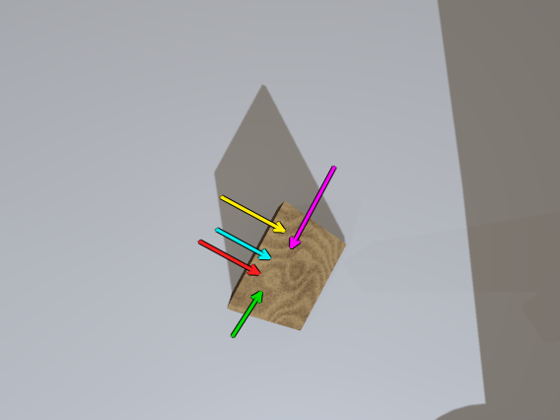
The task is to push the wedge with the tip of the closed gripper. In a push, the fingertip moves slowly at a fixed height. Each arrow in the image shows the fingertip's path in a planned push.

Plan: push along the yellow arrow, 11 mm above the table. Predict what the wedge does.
It slides, and turns clockwise by about 30° (seen from above).
